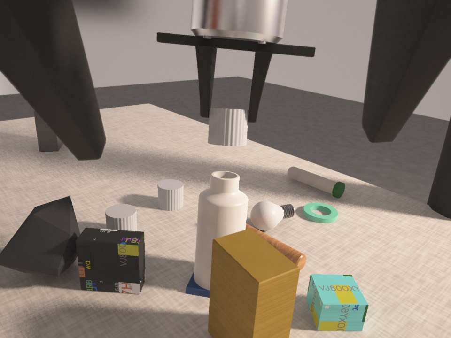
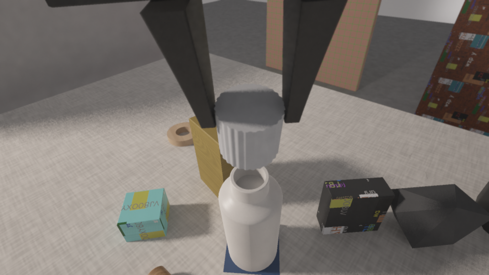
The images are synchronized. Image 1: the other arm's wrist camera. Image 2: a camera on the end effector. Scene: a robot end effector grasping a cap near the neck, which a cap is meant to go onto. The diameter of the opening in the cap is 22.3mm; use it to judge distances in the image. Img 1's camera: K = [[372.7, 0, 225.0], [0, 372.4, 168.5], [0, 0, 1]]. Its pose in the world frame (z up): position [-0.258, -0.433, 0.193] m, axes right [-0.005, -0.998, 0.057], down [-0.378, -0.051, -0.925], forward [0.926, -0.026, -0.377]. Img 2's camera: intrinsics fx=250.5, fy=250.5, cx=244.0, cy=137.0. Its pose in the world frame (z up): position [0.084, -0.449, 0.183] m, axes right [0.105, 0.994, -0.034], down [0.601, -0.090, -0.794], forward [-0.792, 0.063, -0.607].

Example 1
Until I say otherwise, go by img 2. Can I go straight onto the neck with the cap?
No. Swing the cap's tail end 7° to the far side, pivoting on its leading end. Then slide it straight on.
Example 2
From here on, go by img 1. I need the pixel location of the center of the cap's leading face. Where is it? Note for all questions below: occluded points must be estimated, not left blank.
(227, 143)
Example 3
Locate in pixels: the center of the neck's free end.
(225, 175)
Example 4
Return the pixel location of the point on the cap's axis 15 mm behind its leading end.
(228, 122)
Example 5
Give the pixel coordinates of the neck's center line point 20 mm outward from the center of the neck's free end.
(227, 148)
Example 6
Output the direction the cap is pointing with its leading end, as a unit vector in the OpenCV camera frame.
[-0.05, 0.99, 0.16]
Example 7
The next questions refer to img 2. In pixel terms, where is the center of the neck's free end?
(249, 176)
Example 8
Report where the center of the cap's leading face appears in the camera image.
(249, 145)
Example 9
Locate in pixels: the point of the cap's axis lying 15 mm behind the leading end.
(249, 122)
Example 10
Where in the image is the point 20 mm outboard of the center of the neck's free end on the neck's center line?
(248, 149)
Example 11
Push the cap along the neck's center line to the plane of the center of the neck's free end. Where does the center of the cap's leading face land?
(250, 176)
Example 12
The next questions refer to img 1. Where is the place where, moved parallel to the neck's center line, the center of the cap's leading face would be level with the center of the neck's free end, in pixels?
(224, 174)
